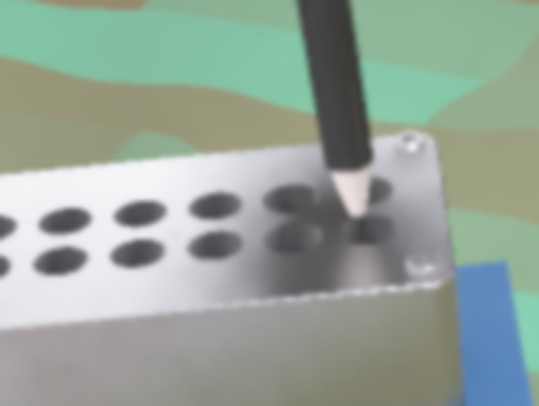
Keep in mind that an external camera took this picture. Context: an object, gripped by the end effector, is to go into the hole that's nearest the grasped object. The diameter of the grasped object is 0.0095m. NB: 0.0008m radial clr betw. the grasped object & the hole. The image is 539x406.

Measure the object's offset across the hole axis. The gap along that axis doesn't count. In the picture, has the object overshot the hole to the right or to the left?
It has overshot to the left.
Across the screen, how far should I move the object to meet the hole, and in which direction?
2 mm to the right
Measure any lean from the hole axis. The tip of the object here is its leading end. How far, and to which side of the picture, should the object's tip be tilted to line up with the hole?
3° to the left
